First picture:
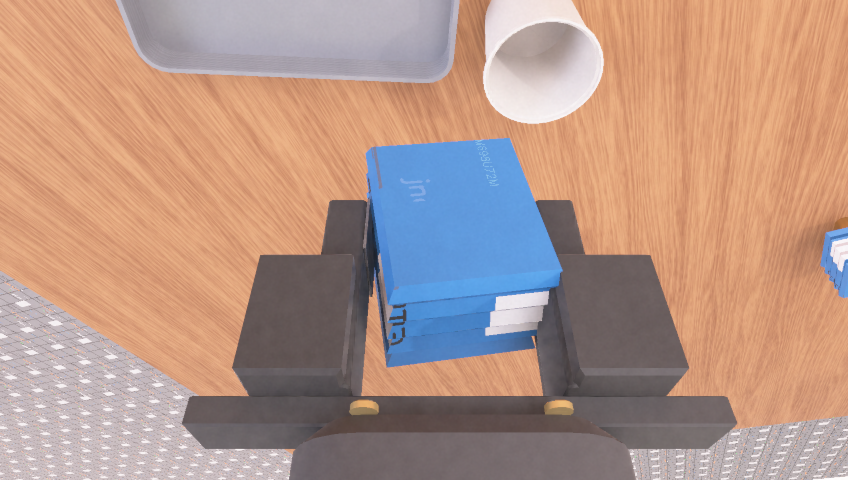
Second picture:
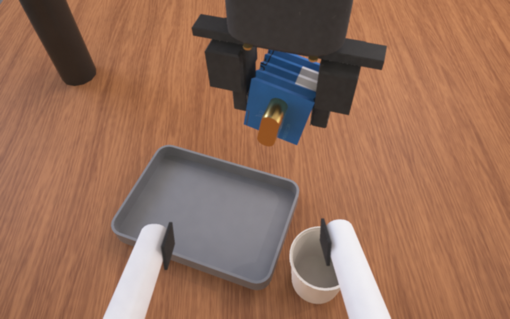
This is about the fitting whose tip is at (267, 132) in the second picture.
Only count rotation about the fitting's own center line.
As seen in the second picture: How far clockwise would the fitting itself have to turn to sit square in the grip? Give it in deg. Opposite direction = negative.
-10

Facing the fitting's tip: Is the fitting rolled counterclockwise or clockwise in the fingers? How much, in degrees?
10 degrees clockwise

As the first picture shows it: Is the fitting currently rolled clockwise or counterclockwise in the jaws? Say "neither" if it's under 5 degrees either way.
Counterclockwise
